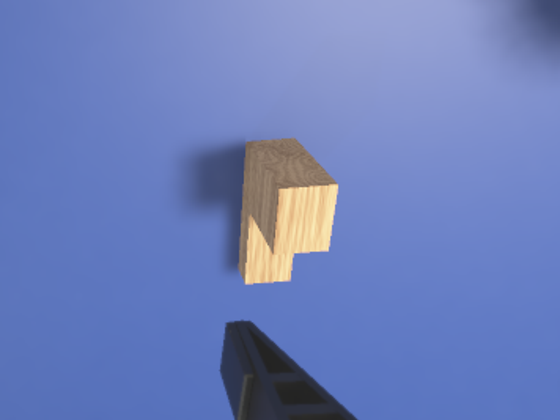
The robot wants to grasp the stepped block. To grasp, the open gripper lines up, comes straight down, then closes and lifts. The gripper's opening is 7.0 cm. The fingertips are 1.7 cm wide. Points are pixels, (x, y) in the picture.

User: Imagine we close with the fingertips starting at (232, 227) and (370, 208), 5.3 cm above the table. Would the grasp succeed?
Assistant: Yes
